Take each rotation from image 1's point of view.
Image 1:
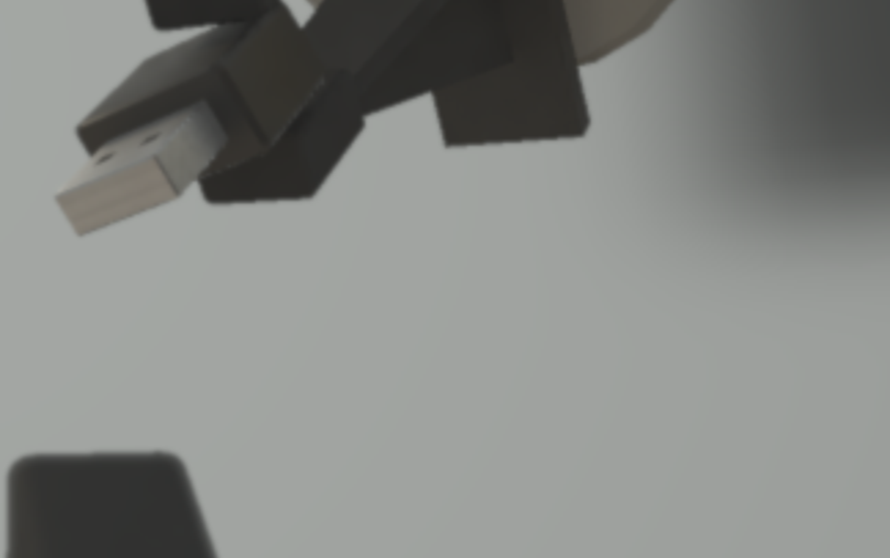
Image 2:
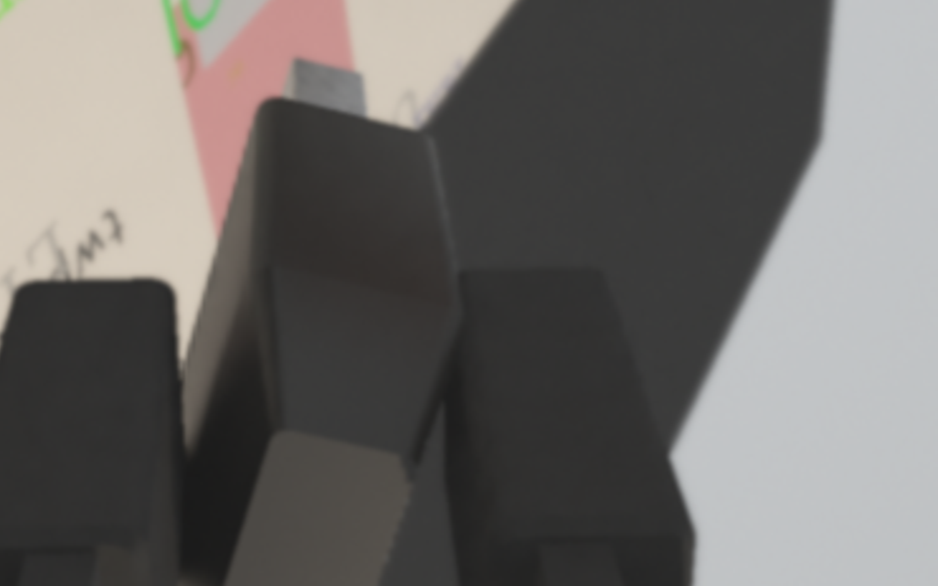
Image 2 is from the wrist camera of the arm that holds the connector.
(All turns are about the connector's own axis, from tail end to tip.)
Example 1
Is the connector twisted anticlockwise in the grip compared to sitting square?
Yes
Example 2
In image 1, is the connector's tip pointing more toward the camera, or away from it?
Toward
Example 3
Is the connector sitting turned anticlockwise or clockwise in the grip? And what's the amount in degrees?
16 degrees anticlockwise
